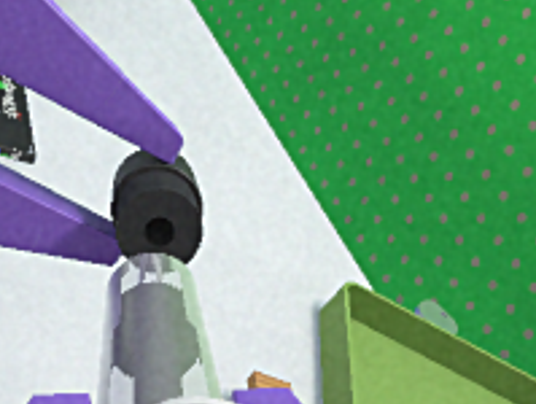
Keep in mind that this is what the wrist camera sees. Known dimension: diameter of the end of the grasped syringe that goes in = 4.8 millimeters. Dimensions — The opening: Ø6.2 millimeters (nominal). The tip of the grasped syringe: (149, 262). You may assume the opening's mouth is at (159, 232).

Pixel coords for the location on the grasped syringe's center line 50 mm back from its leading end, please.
(156, 370)

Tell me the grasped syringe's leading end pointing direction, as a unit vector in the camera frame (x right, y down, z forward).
[0.00, -0.37, 0.93]

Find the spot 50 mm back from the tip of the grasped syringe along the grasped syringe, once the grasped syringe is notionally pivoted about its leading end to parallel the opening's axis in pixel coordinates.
(156, 370)

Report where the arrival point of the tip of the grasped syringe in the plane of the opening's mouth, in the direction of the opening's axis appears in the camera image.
(148, 247)

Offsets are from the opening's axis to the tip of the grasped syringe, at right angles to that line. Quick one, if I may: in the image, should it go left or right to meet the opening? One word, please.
right

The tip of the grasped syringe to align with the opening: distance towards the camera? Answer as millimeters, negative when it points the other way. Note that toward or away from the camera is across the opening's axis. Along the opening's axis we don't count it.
2.9

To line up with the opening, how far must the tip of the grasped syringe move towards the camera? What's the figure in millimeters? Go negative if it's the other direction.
2.9

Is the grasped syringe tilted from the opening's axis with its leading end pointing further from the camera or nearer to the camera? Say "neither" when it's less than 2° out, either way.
neither
